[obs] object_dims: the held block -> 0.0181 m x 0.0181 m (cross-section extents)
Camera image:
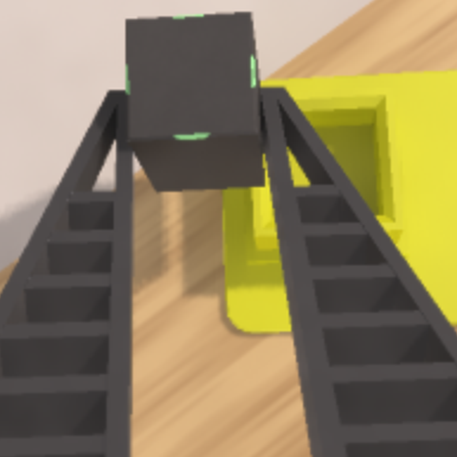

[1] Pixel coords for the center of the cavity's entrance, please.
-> (324, 160)
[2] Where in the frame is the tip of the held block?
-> (208, 137)
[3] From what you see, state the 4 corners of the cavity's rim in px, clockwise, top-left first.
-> (266, 110), (376, 104), (384, 213), (271, 218)
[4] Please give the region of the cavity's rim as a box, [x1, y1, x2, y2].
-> [266, 104, 384, 218]
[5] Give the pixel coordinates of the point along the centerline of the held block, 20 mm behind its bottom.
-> (198, 102)
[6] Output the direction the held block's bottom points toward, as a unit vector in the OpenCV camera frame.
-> [0.07, 0.29, 0.95]
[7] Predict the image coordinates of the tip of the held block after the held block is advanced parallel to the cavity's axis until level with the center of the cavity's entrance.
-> (211, 146)
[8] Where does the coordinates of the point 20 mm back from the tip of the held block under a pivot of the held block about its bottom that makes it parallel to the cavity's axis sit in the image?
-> (198, 102)
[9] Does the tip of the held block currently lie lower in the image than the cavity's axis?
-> no
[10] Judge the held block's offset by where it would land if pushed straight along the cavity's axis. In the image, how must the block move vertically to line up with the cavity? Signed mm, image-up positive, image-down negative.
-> -3 mm
